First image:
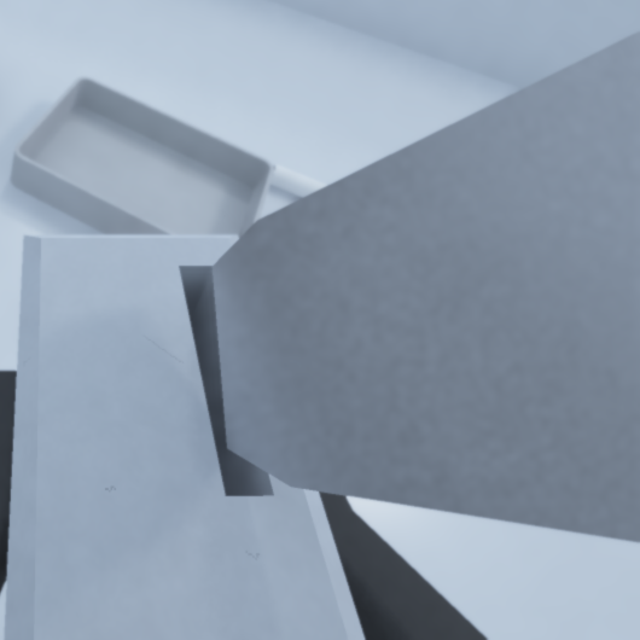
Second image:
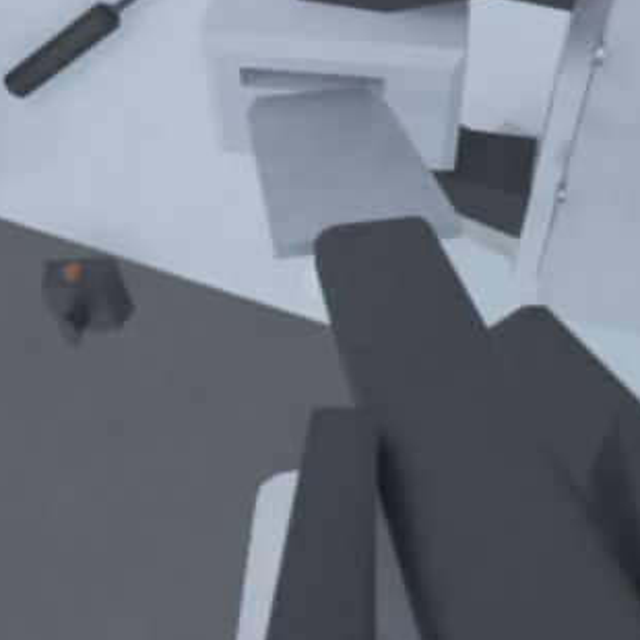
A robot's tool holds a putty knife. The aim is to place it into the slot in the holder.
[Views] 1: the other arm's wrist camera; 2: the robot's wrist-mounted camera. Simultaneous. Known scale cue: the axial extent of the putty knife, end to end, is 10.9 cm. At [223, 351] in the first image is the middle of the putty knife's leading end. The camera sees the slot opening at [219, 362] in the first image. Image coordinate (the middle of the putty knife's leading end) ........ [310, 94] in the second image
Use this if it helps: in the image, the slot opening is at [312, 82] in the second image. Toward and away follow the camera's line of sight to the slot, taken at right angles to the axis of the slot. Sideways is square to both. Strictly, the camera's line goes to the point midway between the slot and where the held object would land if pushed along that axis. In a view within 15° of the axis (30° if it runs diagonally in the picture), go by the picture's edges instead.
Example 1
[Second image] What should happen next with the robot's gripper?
Swing the putty knife's back end 13 degrees left and 24 degrees away from the camera, pivoting on its tip. Then guide it straight in.
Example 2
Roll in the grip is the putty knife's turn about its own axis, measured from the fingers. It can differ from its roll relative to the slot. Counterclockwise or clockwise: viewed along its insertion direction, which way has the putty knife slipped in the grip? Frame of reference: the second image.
It has slipped counterclockwise in the grip.
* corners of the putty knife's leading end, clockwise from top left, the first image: [212, 266], [219, 267], [236, 448], [227, 448]
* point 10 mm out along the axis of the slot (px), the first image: [247, 316]
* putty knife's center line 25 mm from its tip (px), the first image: [499, 300]
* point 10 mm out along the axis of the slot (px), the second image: [303, 122]
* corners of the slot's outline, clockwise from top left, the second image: [238, 66], [385, 77], [384, 97], [241, 86]
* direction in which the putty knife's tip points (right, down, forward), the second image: [-0.23, -0.41, 0.88]
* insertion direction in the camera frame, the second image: [0.08, -0.71, 0.70]
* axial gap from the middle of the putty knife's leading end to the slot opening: 2.9 mm
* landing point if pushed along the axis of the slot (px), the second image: [312, 83]
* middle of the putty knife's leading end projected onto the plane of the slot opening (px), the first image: [216, 363]
